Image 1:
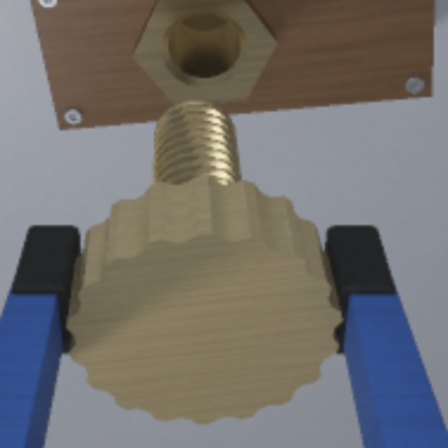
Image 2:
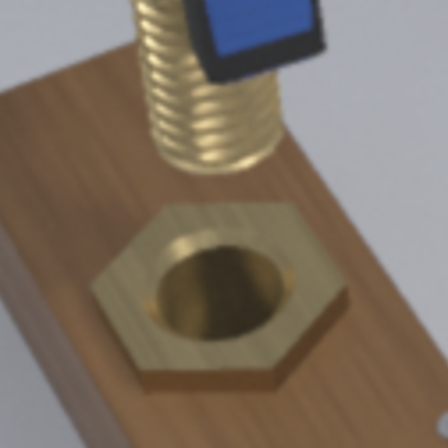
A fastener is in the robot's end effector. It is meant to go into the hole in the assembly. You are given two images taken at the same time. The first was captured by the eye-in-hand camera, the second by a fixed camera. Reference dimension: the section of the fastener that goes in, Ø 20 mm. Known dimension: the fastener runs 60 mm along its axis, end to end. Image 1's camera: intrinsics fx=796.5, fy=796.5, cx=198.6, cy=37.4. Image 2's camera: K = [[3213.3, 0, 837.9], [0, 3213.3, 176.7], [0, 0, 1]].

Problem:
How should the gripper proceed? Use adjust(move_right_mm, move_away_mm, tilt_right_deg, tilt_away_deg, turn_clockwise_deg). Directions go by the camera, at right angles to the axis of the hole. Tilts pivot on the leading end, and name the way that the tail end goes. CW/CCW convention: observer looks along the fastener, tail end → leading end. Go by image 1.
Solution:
adjust(2.6, -4.0, -2, -2, 0)
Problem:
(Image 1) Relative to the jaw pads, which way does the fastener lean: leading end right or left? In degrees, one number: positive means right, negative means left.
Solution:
-2.0
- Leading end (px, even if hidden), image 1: [194, 132]
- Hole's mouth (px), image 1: [204, 50]
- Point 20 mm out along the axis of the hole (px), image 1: [205, 86]
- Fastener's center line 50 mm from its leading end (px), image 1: [202, 292]
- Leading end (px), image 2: [219, 132]
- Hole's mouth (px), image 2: [218, 284]
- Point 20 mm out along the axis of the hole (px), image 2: [201, 197]
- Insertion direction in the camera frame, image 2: [-0.01, 0.69, 0.72]
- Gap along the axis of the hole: 34.8 mm
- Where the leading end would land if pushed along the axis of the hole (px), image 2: [247, 287]
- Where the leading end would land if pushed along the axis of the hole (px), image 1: [195, 62]
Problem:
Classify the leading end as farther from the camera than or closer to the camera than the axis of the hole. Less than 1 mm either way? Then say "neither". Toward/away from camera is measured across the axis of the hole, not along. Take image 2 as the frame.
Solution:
Closer
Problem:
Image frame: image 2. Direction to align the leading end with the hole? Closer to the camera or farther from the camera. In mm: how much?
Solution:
Farther, 1.9 mm
